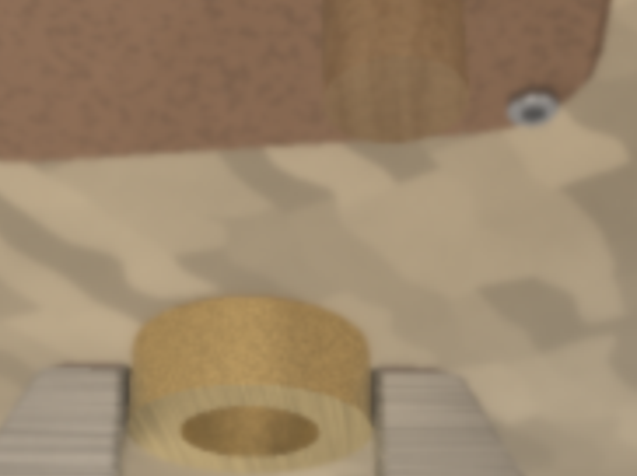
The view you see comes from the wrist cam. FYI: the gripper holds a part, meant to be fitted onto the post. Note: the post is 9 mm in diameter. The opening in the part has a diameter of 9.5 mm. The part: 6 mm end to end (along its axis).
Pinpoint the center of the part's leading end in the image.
(250, 348)

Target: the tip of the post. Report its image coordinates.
(395, 102)

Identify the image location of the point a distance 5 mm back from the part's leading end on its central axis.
(250, 414)

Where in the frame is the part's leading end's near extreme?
(244, 293)

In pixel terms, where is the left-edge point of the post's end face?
(323, 103)

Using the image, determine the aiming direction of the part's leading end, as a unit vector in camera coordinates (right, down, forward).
[0.01, -0.91, 0.41]

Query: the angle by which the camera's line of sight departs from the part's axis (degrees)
65

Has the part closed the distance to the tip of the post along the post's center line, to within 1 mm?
No

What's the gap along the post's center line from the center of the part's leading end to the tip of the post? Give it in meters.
0.0096 m

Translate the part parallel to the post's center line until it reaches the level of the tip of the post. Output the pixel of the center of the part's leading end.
(252, 229)

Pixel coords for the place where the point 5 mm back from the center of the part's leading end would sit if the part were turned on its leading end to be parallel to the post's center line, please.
(250, 414)

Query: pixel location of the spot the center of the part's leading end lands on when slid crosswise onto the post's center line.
(401, 237)

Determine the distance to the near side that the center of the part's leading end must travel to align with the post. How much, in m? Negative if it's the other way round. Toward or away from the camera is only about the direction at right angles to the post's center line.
0.0151

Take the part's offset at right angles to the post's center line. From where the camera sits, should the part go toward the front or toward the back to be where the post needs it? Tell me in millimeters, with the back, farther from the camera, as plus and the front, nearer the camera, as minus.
-15.1 mm

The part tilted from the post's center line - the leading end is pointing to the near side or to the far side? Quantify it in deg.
0 degrees
